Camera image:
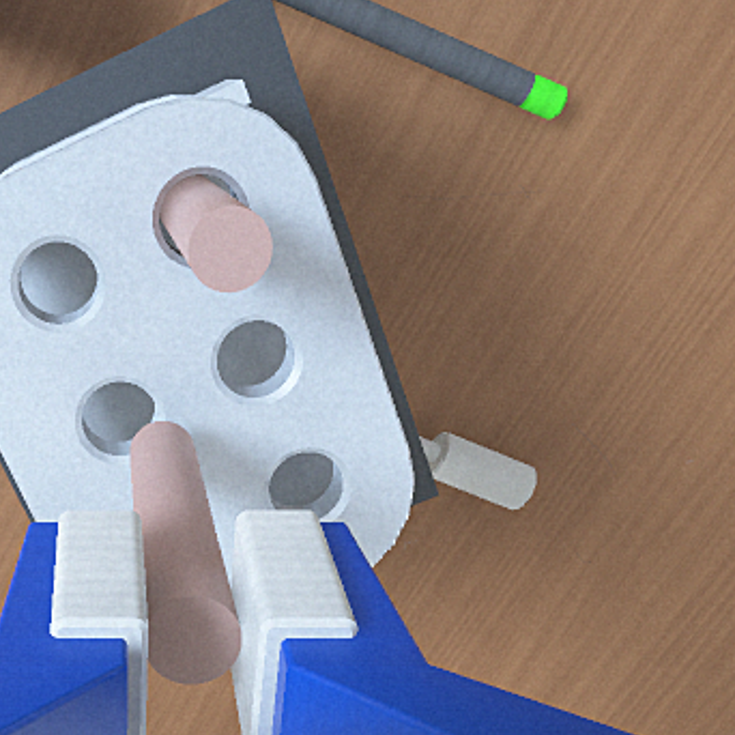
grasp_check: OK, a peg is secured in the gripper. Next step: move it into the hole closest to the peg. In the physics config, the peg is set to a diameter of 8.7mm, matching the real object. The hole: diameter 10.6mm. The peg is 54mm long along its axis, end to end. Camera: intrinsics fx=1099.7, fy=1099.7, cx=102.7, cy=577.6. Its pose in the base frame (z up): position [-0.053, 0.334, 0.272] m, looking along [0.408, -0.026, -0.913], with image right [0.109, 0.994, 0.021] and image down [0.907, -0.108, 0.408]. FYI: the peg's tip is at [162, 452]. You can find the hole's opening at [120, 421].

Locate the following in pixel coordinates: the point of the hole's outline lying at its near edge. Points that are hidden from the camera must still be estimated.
[113, 383]

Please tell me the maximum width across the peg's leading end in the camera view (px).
66 px

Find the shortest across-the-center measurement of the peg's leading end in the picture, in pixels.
62 px

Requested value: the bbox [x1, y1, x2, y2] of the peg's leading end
[129, 420, 194, 483]

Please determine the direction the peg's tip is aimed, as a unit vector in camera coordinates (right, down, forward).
[0.00, -0.41, 0.91]

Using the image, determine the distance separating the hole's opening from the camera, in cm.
15.2 cm

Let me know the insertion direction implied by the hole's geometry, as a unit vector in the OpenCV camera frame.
[-0.02, -0.41, 0.91]

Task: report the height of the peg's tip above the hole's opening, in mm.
7 mm

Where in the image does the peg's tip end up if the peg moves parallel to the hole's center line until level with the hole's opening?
[158, 437]

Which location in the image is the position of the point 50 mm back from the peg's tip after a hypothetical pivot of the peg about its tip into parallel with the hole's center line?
[200, 619]

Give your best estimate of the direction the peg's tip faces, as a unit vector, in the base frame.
[0.00, 0.02, -1.00]

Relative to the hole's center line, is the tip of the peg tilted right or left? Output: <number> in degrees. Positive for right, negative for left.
1

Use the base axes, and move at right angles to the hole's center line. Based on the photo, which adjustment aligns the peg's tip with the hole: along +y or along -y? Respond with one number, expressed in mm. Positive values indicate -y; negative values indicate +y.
5

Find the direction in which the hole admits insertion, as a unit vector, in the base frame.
[0.00, 0.00, -1.00]

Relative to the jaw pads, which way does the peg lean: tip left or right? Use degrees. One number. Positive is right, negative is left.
0

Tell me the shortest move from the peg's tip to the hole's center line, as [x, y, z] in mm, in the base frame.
[-3.0, -5.1, 0.0]

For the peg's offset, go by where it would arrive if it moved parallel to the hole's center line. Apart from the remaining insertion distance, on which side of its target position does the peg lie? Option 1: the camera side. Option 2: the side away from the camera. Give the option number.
2

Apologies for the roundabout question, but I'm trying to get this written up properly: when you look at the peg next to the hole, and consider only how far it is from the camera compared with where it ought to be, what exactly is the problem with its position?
It's too far from the camera
